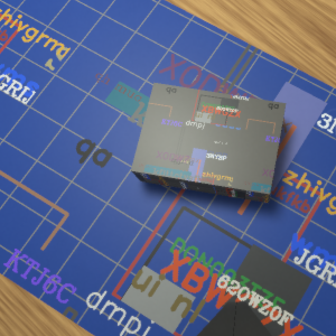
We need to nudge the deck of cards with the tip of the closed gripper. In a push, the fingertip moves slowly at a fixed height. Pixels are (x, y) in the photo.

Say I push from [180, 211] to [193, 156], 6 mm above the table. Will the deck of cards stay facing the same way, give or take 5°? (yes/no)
no

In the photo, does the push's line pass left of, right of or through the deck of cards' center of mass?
Left of it

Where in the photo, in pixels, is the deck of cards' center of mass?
[211, 143]

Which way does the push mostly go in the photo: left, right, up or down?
up
